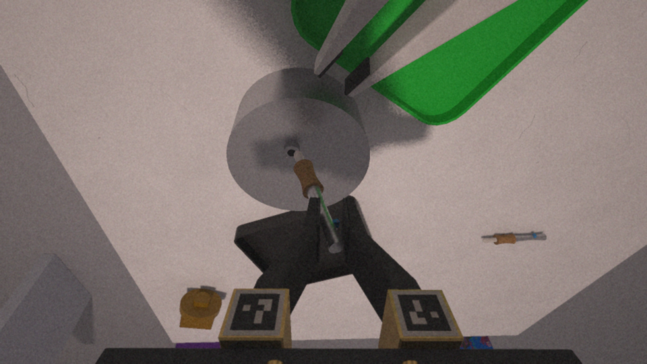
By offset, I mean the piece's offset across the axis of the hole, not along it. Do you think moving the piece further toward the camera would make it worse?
Yes
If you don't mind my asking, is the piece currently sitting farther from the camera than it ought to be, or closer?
closer
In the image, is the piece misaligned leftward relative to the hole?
No
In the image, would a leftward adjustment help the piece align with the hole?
Yes
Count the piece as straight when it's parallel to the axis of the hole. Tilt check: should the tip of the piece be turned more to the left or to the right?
right
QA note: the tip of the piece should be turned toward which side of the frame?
Right
